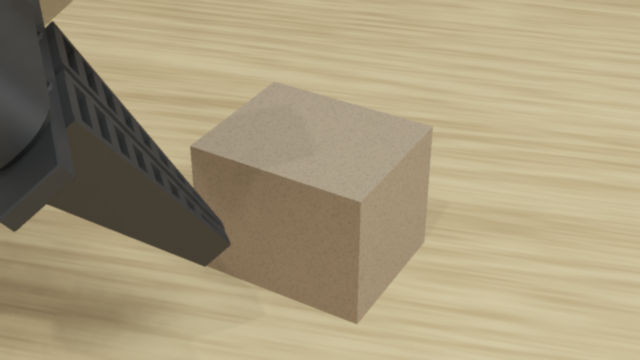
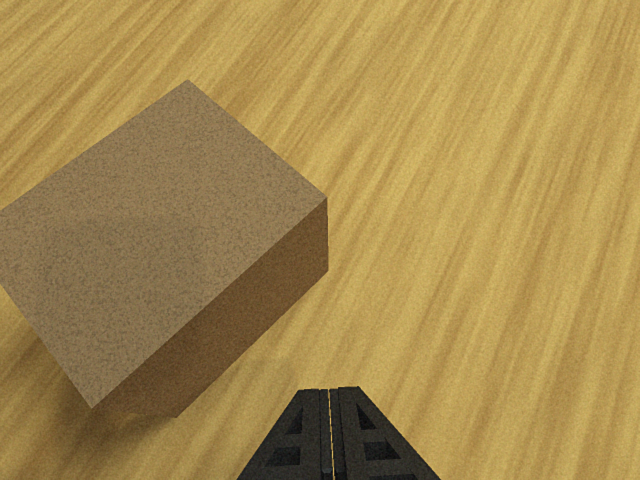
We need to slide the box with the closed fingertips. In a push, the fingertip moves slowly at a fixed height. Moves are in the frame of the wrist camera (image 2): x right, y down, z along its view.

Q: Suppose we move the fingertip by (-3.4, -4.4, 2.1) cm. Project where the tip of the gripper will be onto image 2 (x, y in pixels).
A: (208, 226)

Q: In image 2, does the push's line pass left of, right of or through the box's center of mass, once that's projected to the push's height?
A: Right of it

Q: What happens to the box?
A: It slides, and turns counterclockwise by about 15° (seen from above).
